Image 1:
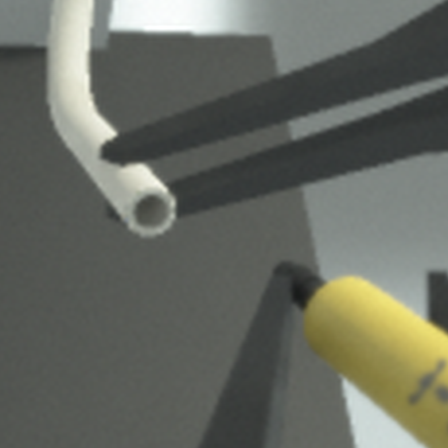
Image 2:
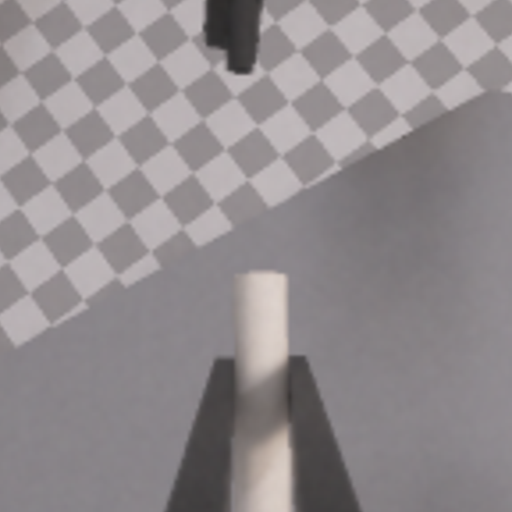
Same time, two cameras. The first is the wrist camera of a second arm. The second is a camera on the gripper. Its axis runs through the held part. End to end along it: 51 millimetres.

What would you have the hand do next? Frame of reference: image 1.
Swing the held part's rear end 4° down in the image, pivoting on its leading end. Move the held part 10 mm right and 3 mm down in the image. Then push it straight on.
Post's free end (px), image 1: (285, 274)
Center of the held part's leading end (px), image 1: (151, 211)
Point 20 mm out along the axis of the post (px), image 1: (236, 236)
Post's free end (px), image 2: (240, 70)
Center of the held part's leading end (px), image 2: (259, 275)
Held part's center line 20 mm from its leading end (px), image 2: (261, 416)
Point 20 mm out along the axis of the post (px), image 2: (232, 214)
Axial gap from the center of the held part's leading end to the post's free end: 27 mm
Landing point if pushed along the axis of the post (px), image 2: (268, 90)
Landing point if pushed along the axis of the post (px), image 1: (208, 261)

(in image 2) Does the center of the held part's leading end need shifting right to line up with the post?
No

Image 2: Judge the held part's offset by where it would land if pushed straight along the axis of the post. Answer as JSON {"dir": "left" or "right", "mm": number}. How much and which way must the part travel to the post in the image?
{"dir": "left", "mm": 4}
